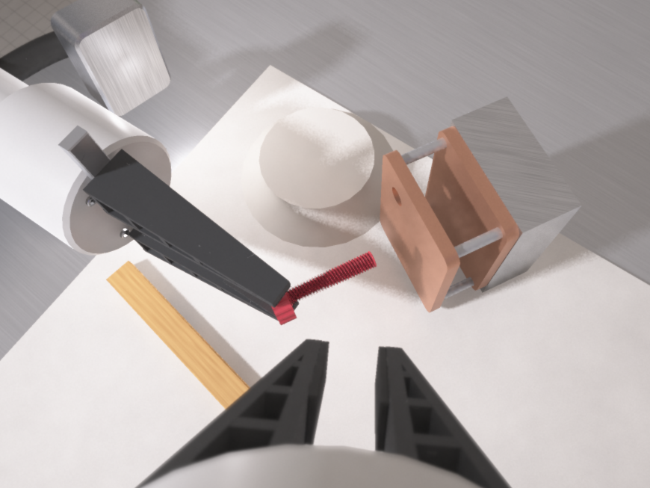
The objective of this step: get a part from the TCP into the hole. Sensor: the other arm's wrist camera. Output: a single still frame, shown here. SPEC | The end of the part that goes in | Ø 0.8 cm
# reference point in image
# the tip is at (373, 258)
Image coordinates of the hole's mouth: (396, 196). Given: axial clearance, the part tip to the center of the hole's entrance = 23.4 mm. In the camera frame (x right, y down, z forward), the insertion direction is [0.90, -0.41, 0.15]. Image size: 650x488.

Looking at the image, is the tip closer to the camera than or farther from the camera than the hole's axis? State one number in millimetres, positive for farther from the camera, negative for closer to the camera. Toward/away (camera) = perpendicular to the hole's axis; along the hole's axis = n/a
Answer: -9
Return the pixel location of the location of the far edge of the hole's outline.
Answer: (394, 198)
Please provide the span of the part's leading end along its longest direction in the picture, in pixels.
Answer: 17 px
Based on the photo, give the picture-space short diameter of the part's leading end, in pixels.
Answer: 3 px
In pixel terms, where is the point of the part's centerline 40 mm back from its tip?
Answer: (288, 297)
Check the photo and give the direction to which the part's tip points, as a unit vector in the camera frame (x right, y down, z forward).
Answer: [0.90, -0.41, 0.15]
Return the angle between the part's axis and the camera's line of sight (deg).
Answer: 81°
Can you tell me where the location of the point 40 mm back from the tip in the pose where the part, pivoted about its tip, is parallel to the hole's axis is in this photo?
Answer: (288, 297)
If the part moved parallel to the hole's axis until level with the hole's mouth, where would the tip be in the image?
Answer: (420, 237)
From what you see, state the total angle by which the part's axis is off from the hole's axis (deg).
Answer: 0°
